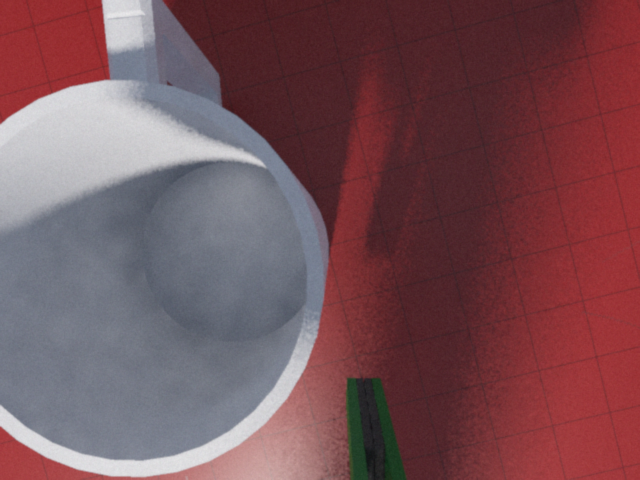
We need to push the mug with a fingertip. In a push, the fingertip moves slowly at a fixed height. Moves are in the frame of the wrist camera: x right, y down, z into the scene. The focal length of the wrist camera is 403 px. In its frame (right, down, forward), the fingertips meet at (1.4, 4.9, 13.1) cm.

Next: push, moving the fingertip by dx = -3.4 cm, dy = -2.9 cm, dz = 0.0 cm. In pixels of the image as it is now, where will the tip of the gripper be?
(258, 301)

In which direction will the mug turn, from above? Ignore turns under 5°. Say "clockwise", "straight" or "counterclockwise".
straight
